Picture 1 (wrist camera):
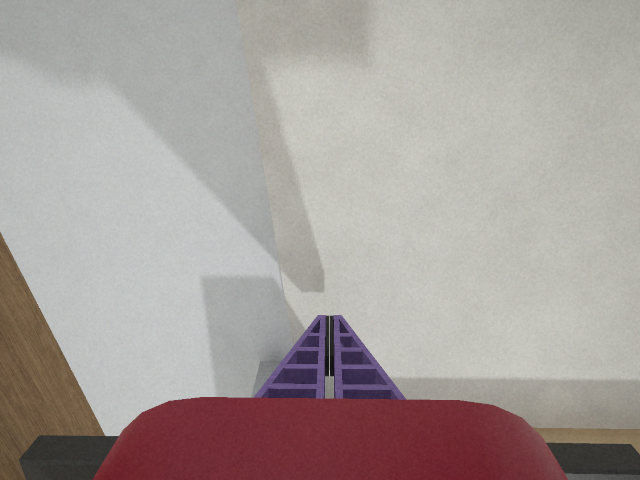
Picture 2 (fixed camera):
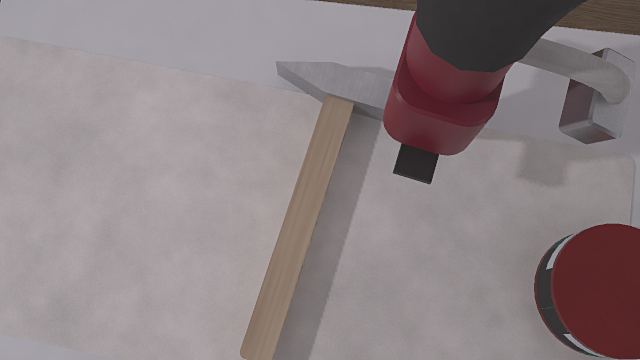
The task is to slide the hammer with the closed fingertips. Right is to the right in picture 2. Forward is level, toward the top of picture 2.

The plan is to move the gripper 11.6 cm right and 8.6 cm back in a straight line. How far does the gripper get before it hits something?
About 11.3 cm
